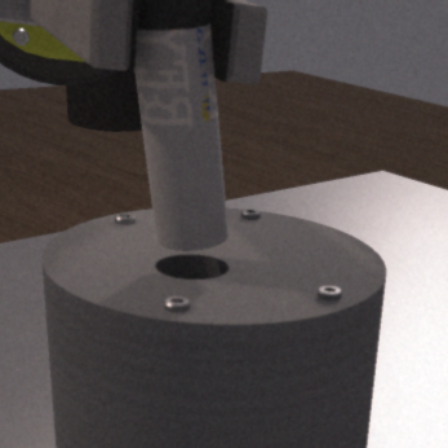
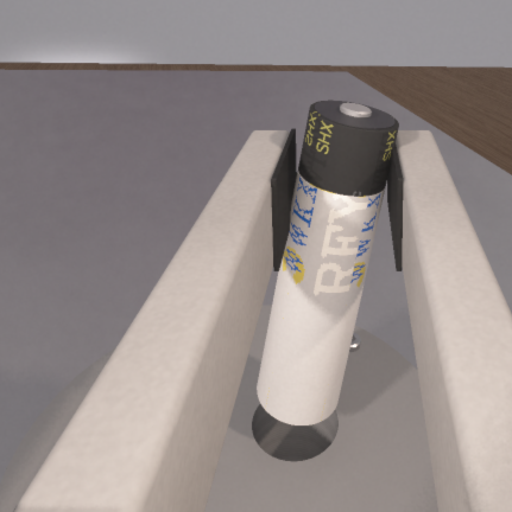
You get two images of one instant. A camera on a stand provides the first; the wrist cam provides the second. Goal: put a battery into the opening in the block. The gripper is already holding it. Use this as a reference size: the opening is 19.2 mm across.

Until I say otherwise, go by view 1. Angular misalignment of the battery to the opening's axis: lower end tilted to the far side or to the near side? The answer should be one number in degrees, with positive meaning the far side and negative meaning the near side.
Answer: 2
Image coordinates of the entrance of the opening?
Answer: (192, 266)
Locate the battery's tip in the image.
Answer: (192, 238)
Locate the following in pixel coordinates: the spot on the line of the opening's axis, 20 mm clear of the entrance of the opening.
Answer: (192, 191)
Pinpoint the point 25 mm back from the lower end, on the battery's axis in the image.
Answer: (182, 141)
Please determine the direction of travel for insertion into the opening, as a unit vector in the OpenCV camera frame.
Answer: [-0.08, 0.88, 0.46]
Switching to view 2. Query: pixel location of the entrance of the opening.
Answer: (295, 421)
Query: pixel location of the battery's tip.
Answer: (297, 391)
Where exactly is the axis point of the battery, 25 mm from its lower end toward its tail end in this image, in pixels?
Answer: (318, 290)
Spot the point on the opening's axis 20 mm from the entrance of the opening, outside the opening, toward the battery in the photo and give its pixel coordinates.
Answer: (301, 342)
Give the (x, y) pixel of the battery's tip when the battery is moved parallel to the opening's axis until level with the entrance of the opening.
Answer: (295, 420)
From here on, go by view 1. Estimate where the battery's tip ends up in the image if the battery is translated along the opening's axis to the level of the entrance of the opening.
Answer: (192, 266)
